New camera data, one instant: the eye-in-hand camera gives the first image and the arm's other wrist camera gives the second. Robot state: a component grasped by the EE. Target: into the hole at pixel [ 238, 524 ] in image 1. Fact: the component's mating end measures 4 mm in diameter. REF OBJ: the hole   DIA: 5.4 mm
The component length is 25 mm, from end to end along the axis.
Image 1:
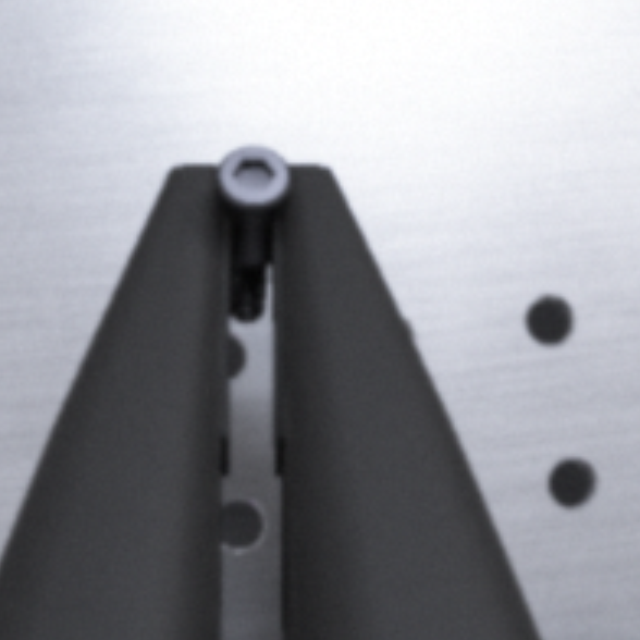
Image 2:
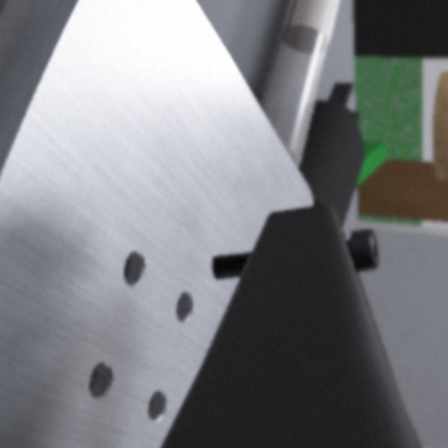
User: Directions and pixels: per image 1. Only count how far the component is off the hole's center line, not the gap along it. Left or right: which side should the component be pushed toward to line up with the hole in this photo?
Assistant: left
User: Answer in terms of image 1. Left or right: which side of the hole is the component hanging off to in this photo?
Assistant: right
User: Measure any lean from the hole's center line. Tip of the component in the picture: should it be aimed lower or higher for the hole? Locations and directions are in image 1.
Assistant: higher
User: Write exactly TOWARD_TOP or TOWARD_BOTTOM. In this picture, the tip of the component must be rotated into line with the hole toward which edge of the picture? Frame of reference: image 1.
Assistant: TOWARD_TOP
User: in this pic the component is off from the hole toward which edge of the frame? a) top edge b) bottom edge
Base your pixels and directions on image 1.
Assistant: a
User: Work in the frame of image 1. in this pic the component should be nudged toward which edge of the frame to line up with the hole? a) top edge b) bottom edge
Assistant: b
